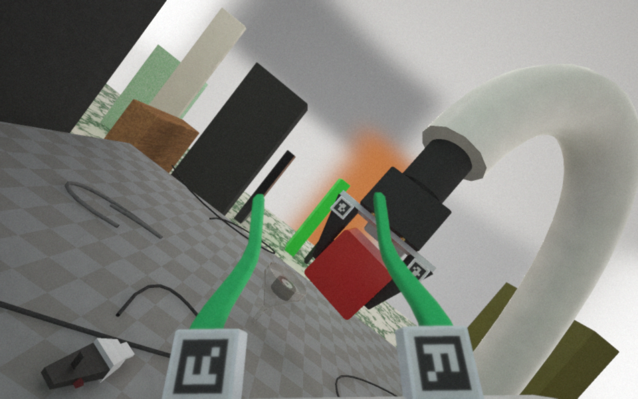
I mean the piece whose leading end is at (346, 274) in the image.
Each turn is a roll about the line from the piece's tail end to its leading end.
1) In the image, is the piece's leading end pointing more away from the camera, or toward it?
Toward
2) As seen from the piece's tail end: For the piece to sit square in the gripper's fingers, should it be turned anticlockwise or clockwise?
Clockwise
